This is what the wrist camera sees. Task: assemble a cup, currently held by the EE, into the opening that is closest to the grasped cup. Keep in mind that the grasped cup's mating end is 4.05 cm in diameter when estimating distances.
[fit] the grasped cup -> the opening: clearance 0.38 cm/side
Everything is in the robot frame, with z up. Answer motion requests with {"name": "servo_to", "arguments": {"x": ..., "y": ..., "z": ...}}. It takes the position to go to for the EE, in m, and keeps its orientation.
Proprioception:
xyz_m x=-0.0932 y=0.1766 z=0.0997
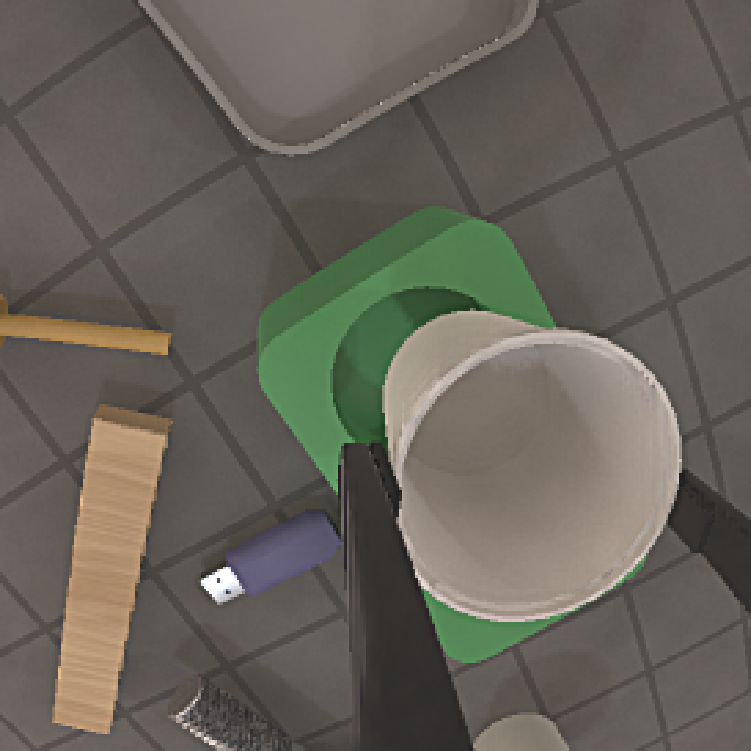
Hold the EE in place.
{"name": "servo_to", "arguments": {"x": -0.0932, "y": 0.1766, "z": 0.0997}}
